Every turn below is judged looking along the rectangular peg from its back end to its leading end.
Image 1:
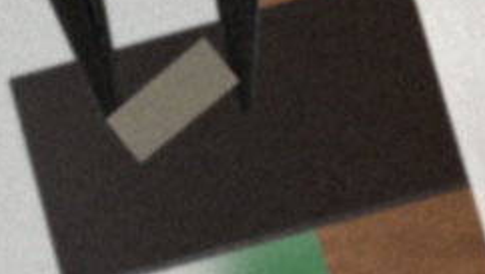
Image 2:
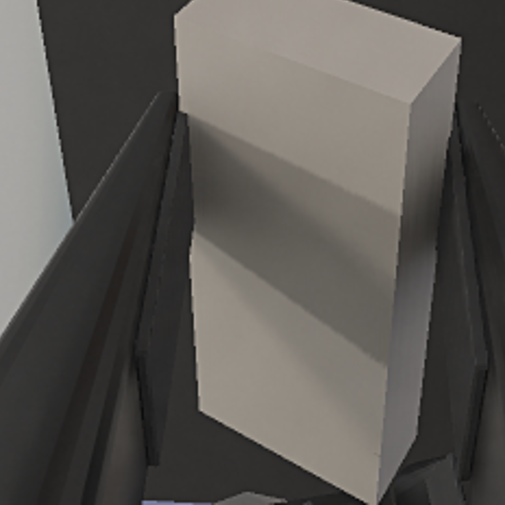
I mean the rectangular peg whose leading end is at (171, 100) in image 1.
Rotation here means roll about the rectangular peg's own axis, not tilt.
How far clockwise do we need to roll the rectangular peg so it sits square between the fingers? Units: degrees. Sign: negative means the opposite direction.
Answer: -29
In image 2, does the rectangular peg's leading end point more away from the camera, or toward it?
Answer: away
